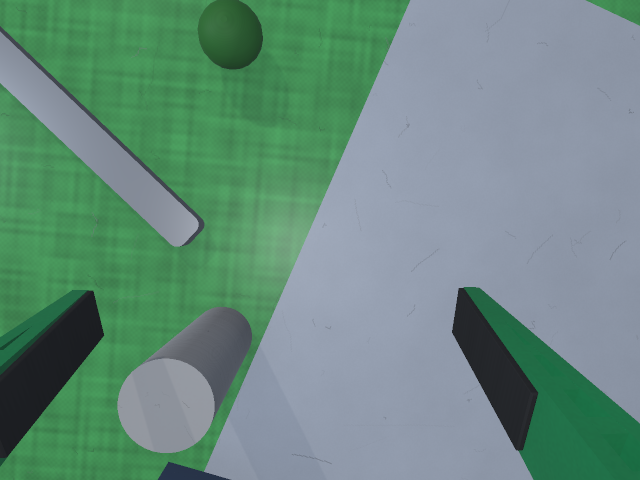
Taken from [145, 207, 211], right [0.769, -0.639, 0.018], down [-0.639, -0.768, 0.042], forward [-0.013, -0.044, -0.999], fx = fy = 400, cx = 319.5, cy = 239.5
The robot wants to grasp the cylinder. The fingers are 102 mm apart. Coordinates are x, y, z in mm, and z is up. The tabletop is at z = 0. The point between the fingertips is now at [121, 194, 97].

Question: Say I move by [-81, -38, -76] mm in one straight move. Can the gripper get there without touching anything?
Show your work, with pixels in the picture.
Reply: Path of the gripper's tip: [278, 311] to [214, 441]
Height above the table: 97 mm to 20 mm
Nothing is in the way.
Answer: Yes.

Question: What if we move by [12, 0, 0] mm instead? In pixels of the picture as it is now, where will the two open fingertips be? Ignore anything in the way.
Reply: [131, 286] and [486, 283]

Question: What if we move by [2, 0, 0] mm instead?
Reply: [106, 307] and [461, 304]
